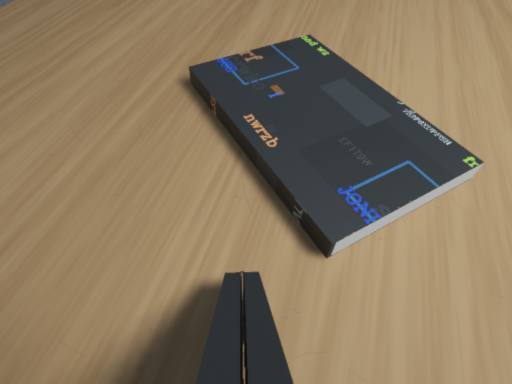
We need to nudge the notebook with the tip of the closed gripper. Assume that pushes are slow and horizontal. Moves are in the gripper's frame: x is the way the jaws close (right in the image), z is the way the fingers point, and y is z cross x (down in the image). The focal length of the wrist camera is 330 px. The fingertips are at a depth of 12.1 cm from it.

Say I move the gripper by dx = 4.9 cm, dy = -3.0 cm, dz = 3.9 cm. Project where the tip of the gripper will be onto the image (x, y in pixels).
(344, 183)

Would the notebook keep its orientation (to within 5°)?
No.
